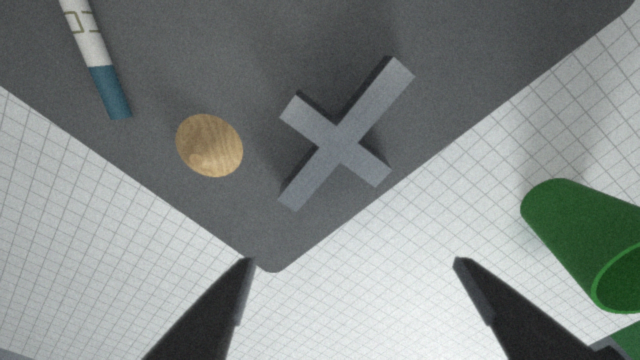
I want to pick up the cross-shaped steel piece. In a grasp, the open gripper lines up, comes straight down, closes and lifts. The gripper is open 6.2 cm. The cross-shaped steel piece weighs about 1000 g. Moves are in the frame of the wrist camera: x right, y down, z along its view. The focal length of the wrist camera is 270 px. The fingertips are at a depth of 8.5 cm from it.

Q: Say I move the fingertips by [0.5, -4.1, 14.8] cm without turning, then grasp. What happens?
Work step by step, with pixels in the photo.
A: Open fingertips: [302, 162] and [374, 162]
Their height above the table: 1.6 cm
Way in: a finger hits the cross-shaped steel piece at [300, 170].
Answer: A finger hits the cross-shaped steel piece on the way in.

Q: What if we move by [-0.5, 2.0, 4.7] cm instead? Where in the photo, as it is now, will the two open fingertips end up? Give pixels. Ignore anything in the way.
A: [269, 274] and [396, 273]

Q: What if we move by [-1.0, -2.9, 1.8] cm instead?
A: [240, 172] and [402, 171]
